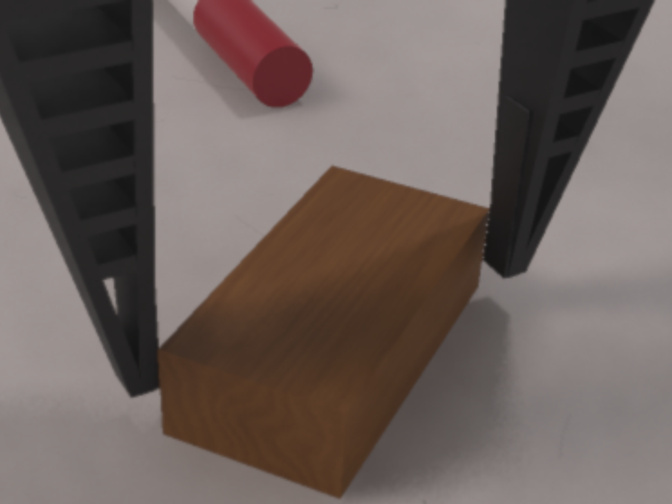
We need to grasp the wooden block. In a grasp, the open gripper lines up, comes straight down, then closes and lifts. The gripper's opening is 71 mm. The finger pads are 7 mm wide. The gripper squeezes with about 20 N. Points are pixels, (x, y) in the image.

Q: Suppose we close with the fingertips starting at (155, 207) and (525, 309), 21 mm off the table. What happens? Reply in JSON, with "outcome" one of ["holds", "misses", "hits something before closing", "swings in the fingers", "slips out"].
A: {"outcome": "misses"}
